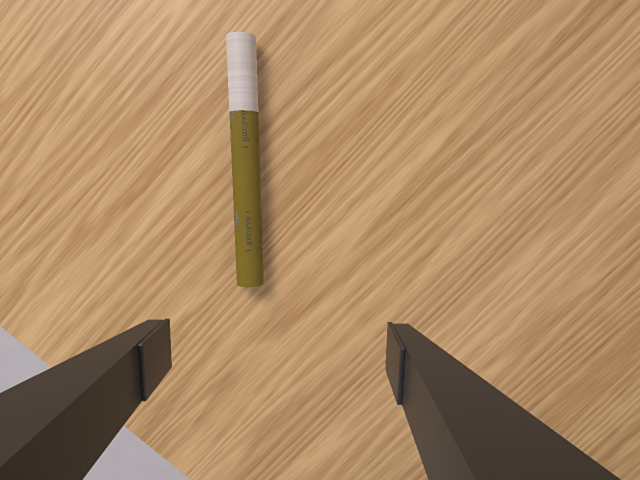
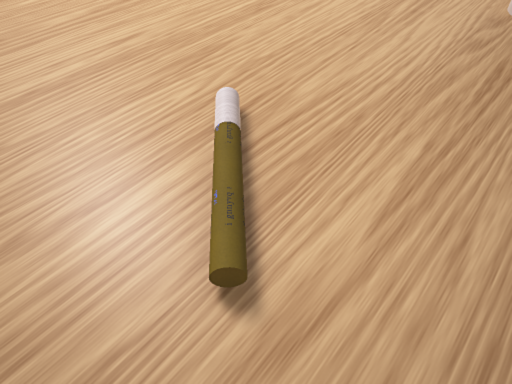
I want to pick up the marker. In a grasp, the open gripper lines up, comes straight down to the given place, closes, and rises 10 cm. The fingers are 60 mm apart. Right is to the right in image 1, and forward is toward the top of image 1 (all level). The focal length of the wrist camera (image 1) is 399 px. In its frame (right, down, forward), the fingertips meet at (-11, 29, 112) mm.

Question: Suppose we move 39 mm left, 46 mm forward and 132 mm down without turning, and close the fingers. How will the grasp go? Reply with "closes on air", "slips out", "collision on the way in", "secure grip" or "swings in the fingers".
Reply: secure grip

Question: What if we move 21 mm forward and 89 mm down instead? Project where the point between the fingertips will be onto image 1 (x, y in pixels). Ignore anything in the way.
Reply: (295, 228)

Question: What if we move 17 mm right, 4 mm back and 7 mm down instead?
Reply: (337, 346)

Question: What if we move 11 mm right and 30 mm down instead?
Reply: (317, 309)

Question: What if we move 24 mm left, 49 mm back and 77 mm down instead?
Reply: (246, 373)
